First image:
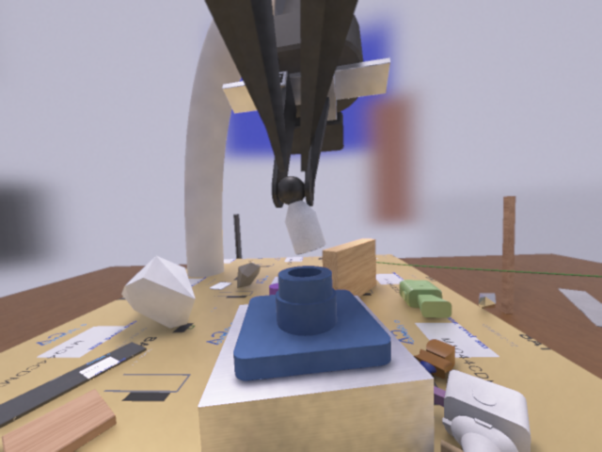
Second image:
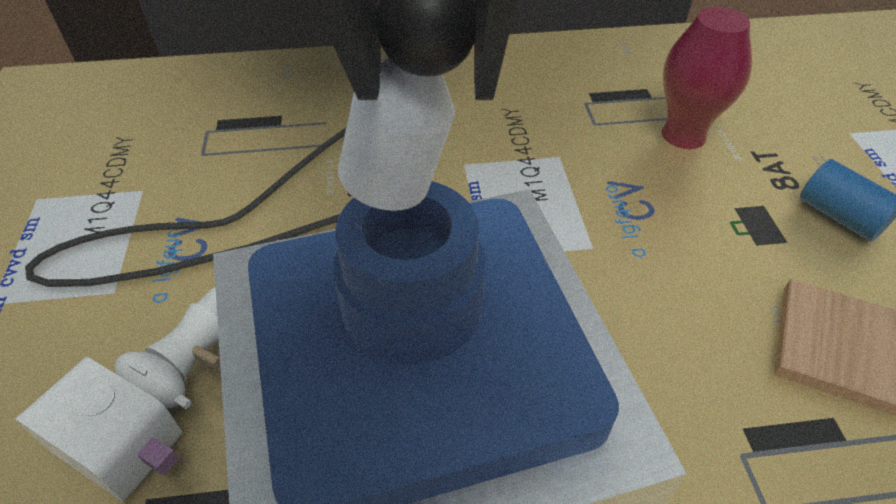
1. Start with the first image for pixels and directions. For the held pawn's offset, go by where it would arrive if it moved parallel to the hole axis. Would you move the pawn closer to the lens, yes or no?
No
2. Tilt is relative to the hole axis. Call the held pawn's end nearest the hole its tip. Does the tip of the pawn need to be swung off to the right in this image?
No.
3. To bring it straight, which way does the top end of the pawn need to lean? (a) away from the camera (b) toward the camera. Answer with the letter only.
b
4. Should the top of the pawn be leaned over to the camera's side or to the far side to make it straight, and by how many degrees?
To the camera's side, 3 degrees.
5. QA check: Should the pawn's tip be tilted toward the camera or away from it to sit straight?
The tip should be tilted 3° away from the camera.
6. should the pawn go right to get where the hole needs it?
no
